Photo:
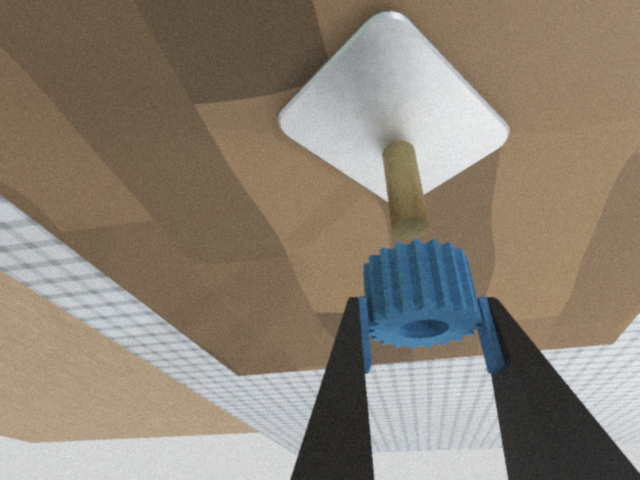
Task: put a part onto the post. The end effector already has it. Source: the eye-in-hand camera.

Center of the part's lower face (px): (414, 267)
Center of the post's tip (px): (410, 228)
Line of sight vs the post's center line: 54 degrees
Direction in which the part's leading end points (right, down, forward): [0.00, -0.83, 0.56]
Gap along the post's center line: 12 mm
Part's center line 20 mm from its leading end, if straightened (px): (423, 328)
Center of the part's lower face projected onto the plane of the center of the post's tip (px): (409, 236)
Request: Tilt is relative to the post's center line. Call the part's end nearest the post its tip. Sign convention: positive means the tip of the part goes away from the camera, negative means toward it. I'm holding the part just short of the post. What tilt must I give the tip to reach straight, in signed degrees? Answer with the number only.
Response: 2
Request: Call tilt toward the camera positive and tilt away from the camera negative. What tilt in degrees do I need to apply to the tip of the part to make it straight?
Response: -2°
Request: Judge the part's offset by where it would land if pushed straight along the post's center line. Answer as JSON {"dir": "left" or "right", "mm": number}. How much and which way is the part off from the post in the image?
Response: {"dir": "left", "mm": 1}
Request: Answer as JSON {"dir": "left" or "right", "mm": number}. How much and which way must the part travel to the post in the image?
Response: {"dir": "right", "mm": 1}
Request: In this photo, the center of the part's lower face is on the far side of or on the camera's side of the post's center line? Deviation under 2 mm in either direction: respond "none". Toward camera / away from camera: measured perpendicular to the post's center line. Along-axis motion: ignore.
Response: Far side
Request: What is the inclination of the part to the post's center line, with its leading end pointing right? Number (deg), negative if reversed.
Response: 0
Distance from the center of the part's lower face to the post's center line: 4 mm
